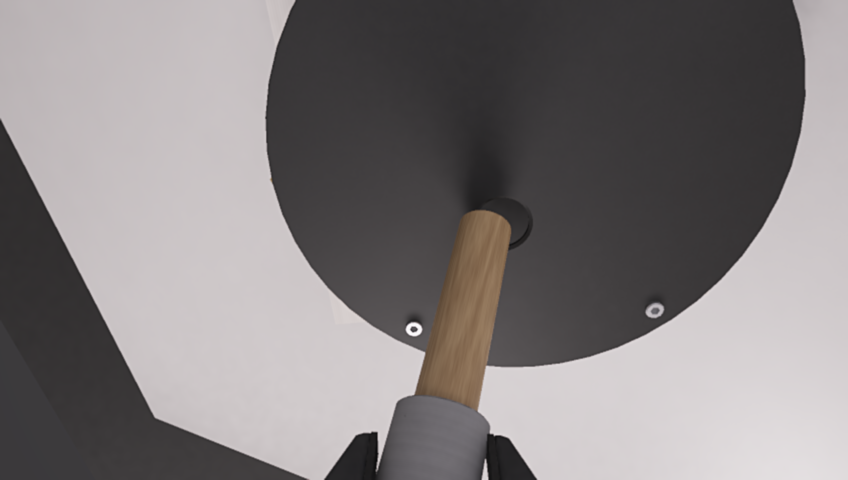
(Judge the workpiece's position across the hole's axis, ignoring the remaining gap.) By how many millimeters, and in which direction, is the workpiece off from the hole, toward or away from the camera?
3.3 mm toward the camera

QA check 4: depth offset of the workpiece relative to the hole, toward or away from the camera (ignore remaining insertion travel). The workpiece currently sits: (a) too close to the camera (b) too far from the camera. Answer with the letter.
a

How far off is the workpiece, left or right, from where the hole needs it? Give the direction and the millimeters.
4.8 mm left

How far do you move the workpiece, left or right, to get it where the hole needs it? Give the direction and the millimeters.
4.8 mm right

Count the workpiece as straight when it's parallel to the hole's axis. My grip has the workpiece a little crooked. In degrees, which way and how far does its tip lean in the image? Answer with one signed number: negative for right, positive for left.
-19°

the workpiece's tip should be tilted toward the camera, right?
no

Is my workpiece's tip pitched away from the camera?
No.
